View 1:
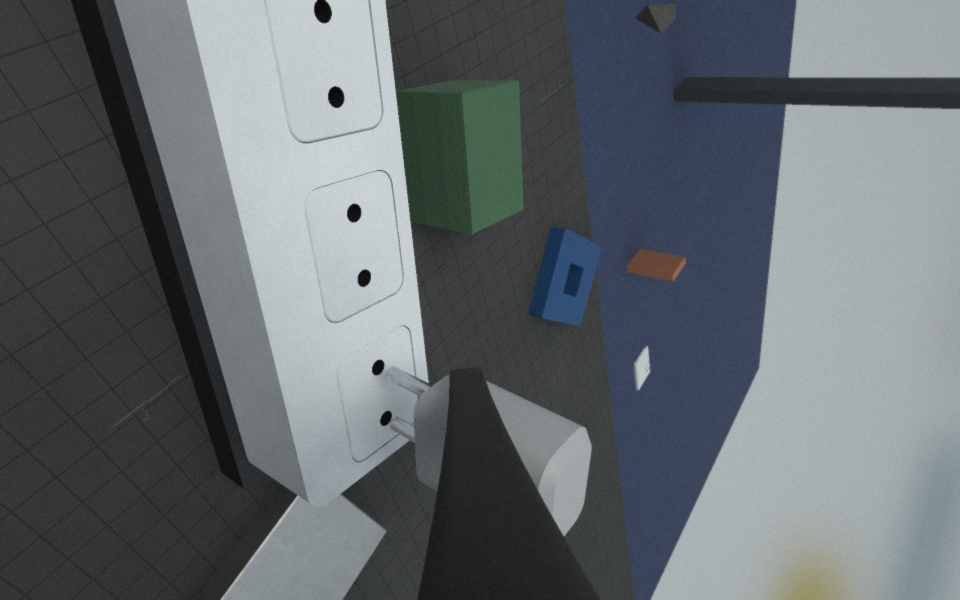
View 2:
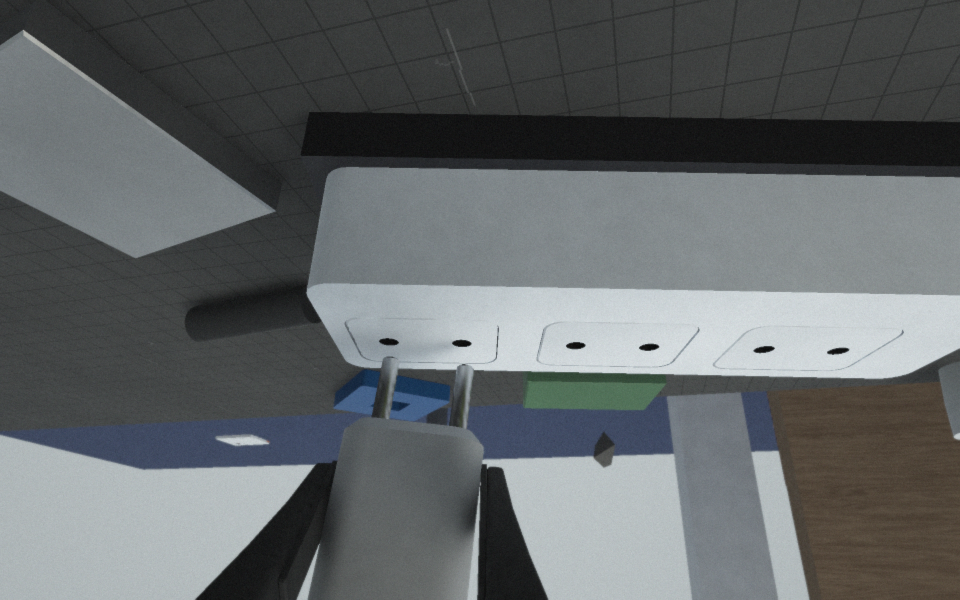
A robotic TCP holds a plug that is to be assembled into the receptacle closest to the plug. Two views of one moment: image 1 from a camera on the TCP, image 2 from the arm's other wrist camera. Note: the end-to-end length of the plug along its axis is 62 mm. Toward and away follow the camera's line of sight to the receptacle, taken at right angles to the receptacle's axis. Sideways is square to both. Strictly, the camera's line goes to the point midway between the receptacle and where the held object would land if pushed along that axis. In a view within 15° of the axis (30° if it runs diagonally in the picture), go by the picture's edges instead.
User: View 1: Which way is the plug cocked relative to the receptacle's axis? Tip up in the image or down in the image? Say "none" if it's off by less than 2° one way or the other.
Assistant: up
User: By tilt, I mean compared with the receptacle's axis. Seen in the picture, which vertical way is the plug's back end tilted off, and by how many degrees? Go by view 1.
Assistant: Down, 3°
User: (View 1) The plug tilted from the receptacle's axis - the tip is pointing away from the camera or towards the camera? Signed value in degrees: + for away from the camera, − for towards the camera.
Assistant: -4
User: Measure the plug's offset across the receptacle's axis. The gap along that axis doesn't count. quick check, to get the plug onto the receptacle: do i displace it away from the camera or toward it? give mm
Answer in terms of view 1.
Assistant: away from the camera, 2 mm
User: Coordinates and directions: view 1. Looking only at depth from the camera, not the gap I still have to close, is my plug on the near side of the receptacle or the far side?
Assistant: It's on the near side.
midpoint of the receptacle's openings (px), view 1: (382, 393)
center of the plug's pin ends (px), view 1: (392, 398)
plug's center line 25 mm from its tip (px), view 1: (455, 433)
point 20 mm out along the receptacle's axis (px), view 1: (429, 415)
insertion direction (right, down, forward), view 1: [-0.79, -0.22, 0.57]
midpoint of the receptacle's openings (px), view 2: (425, 342)
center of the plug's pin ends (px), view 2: (428, 362)
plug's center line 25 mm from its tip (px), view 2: (412, 462)
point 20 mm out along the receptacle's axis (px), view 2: (420, 418)
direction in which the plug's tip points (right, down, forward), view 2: [0.11, -0.89, 0.44]
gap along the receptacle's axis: 6 mm
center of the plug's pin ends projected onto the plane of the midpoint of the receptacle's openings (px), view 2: (429, 341)
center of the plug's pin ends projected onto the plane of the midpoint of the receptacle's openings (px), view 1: (378, 391)
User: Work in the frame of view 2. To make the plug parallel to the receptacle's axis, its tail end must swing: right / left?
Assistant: right
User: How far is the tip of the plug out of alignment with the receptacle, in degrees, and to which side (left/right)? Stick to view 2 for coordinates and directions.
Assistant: 5 degrees, right
